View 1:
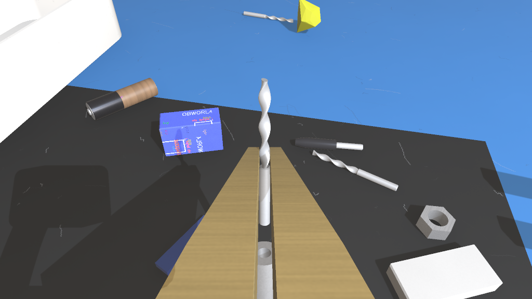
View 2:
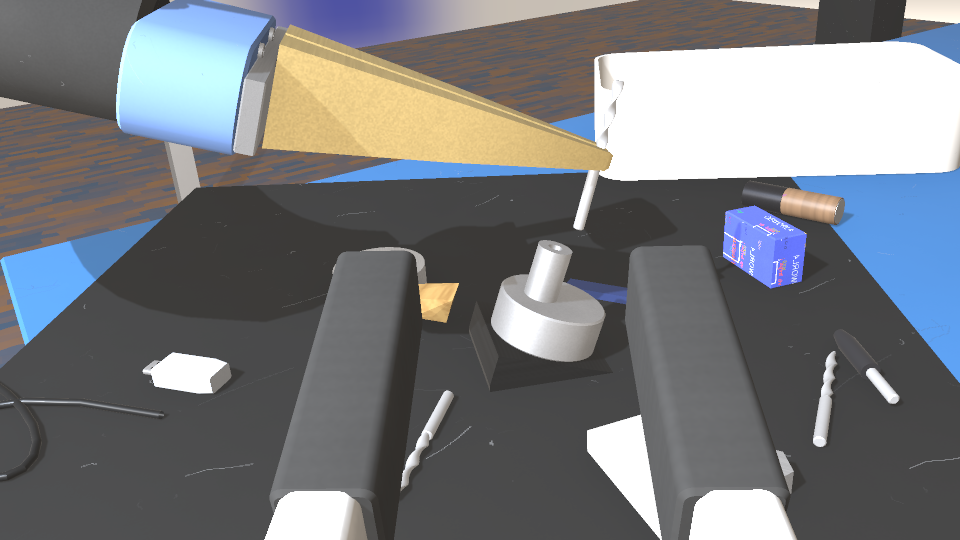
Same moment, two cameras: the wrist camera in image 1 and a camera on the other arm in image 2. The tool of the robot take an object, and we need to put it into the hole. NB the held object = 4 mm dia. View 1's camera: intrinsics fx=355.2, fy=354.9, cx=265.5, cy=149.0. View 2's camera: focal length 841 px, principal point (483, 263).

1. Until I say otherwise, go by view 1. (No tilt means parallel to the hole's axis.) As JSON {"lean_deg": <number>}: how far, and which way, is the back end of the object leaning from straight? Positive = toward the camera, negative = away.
{"lean_deg": 2}
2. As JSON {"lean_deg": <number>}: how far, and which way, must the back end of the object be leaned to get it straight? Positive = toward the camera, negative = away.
{"lean_deg": -2}
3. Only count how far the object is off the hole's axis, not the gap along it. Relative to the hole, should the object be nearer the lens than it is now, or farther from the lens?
Nearer
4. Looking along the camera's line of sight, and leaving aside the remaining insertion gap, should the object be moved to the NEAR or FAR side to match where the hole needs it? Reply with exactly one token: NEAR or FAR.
NEAR
